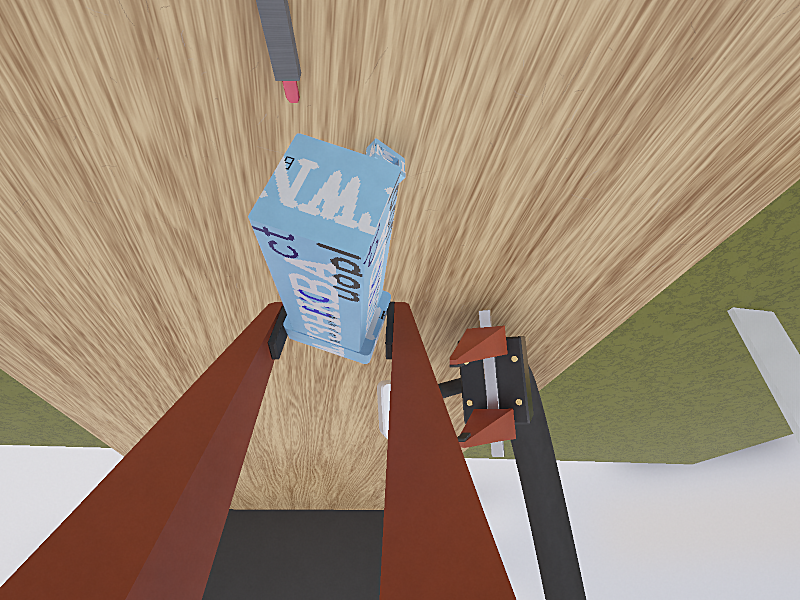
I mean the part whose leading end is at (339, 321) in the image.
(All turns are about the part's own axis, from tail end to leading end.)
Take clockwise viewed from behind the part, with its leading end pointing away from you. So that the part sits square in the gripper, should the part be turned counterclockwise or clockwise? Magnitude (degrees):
Counterclockwise, 17°
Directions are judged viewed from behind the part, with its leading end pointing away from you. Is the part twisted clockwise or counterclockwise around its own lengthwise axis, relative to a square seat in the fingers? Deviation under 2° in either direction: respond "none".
Clockwise
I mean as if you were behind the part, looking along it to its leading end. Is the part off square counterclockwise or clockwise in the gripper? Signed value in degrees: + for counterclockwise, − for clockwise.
-17
